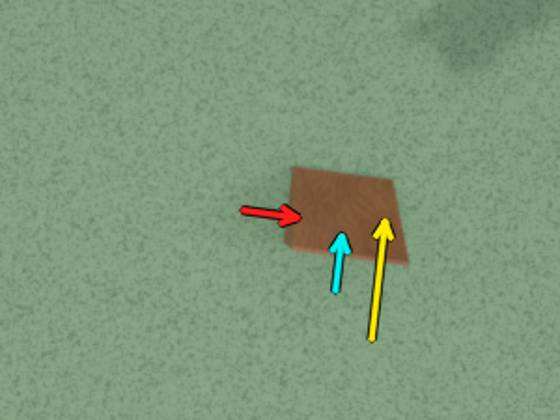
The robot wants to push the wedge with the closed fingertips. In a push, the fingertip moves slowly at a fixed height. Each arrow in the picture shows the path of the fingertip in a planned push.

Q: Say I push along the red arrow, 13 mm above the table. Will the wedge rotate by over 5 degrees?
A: No.
